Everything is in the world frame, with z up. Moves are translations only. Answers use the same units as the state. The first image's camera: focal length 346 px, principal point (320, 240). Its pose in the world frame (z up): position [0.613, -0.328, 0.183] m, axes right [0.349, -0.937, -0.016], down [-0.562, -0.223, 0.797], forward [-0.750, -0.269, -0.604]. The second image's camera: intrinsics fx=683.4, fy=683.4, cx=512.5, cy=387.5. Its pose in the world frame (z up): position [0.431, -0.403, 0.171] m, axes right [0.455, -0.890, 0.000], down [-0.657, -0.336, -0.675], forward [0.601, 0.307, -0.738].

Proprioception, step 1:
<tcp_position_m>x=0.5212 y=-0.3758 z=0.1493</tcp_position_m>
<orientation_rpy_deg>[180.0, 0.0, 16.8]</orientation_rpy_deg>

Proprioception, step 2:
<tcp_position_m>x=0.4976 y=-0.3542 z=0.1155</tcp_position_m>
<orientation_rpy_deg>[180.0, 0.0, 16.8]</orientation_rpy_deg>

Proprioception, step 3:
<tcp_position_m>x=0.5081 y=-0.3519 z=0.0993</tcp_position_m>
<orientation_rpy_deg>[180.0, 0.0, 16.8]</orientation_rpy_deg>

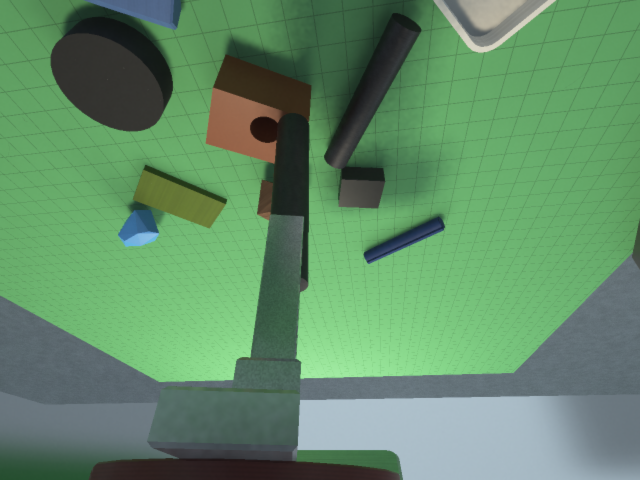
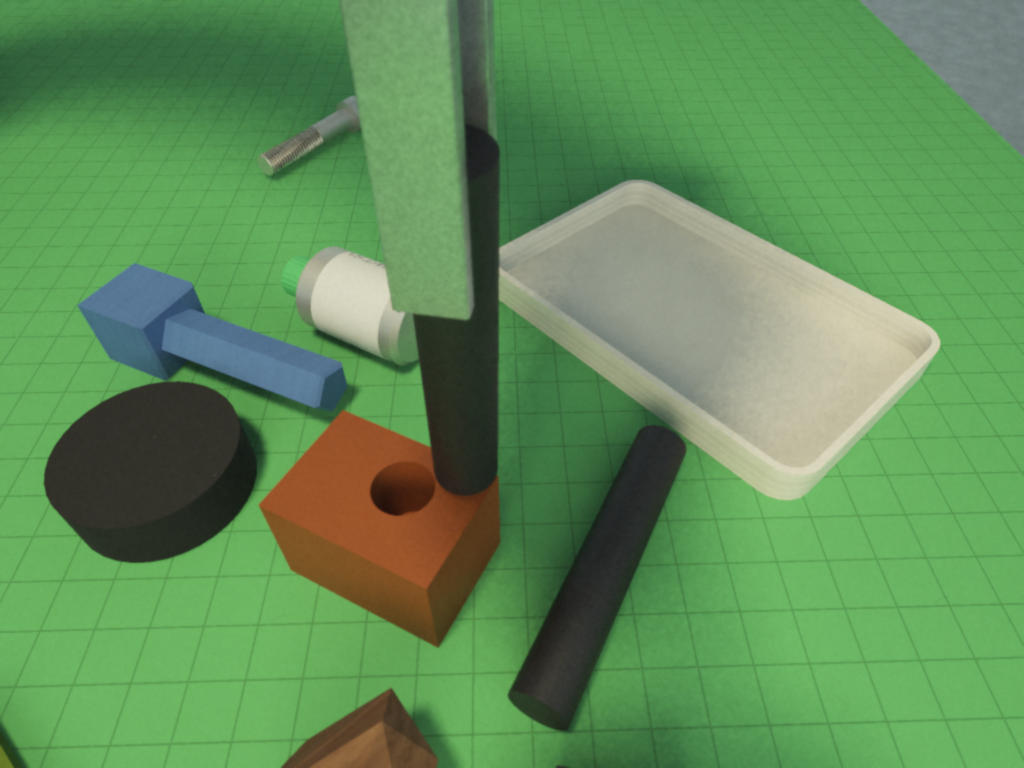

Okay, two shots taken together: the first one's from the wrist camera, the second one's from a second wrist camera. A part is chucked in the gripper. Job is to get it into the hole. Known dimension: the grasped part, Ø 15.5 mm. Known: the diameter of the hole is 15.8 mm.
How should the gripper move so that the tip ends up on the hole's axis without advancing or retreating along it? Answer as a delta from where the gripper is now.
x=-0.0099 y=0.0122 z=0.0000

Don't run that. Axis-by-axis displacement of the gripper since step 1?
x=-0.0131 y=0.0239 z=-0.0500
